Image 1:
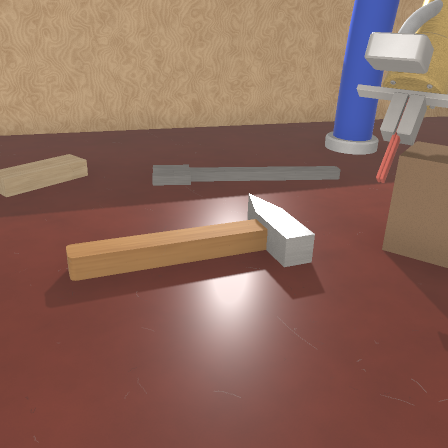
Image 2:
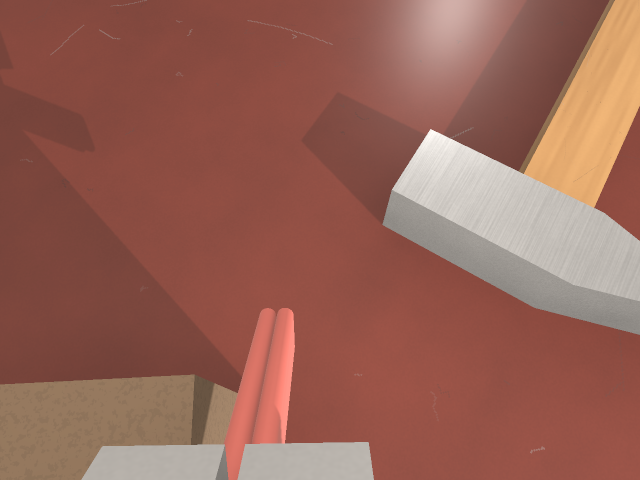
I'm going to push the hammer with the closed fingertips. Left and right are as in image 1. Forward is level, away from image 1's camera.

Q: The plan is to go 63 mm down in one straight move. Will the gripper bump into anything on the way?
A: Yes.
